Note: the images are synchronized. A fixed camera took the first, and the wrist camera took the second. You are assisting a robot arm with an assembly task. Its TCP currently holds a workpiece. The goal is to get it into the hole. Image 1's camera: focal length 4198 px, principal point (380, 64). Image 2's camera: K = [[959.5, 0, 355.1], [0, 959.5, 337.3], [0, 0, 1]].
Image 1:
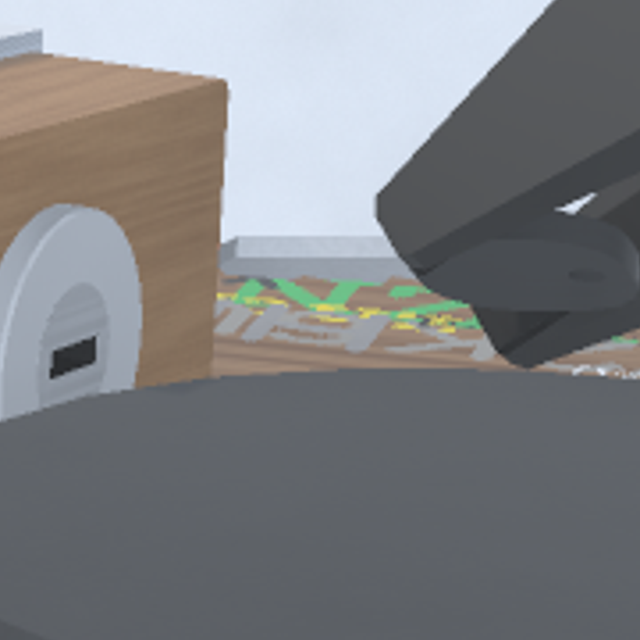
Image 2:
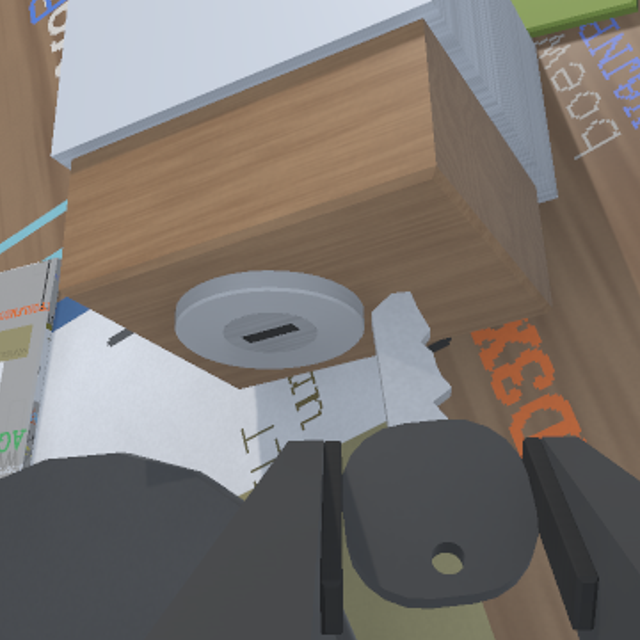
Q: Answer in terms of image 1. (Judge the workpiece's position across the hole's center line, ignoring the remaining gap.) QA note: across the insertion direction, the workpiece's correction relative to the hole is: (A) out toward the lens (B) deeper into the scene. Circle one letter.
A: A

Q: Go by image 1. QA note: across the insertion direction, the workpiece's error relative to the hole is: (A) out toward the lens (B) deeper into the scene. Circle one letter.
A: B

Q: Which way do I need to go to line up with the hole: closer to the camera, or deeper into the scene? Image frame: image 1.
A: Closer to the camera.

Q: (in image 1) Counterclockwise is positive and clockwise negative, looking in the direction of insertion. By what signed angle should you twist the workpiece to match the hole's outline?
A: +28°

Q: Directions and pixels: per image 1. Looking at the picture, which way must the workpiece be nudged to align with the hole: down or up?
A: Down

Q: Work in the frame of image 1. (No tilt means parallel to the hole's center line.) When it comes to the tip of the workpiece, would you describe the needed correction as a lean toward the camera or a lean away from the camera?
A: Away

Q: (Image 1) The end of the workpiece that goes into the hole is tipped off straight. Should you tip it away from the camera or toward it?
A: away

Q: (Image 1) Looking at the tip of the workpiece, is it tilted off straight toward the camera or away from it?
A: Toward

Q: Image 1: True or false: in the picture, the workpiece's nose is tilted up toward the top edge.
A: False

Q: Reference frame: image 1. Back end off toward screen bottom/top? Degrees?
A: Toward screen top, 9°
